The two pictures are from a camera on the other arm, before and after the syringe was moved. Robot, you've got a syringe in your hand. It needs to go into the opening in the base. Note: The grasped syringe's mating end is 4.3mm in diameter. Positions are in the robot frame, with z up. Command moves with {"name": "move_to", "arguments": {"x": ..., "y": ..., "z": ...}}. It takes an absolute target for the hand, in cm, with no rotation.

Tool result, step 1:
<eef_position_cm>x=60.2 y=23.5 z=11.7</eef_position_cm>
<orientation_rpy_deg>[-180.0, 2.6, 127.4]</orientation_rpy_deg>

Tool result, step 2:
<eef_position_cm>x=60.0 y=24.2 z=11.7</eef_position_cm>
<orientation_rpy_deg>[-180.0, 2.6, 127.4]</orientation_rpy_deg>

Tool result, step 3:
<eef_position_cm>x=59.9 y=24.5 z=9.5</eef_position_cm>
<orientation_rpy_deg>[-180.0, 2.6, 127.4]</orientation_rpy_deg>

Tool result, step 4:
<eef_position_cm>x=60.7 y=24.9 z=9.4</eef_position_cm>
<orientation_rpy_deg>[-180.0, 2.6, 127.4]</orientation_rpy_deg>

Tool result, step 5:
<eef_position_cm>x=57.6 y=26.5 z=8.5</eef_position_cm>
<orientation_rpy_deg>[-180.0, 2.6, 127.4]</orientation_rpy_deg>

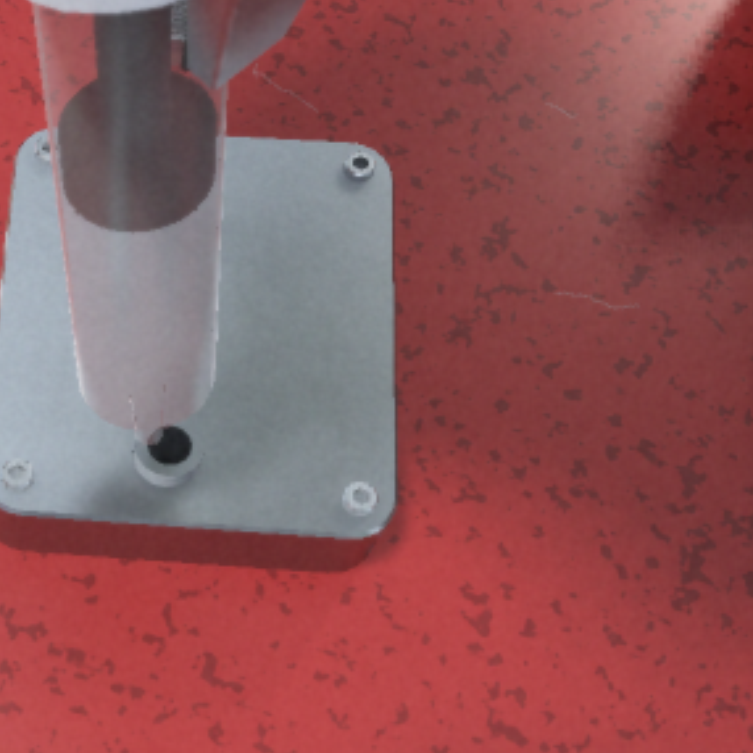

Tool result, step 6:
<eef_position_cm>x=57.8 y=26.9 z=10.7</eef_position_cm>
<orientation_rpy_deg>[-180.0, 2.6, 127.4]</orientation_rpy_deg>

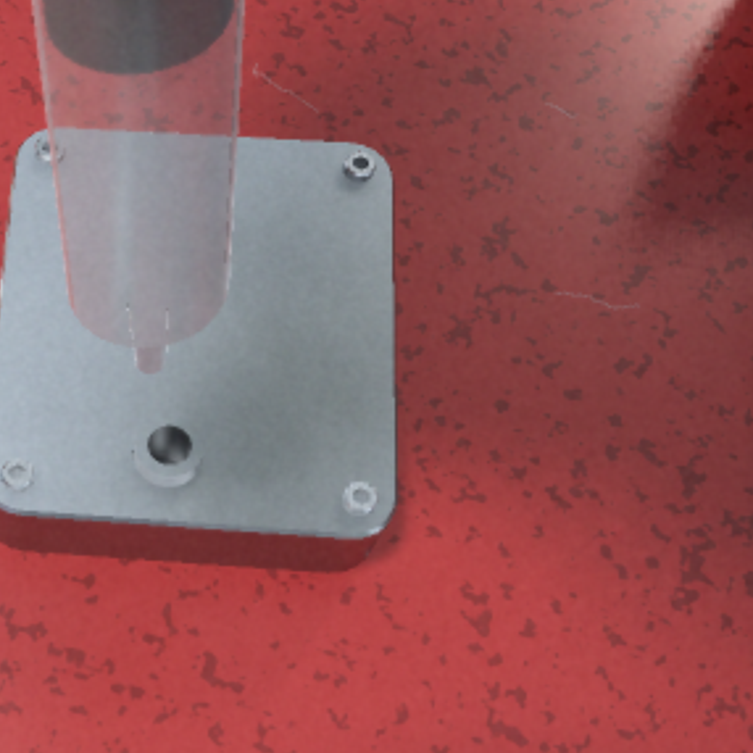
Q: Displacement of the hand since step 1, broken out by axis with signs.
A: x=-2.4 y=3.4 z=-1.0
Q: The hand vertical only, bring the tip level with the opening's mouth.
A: {"name": "move_to", "arguments": {"x": 57.8, "y": 26.9, "z": 7.8}}
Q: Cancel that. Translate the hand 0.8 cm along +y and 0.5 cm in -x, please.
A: {"name": "move_to", "arguments": {"x": 57.3, "y": 27.7, "z": 10.7}}
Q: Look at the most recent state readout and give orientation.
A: [-180.0, 2.6, 127.4]
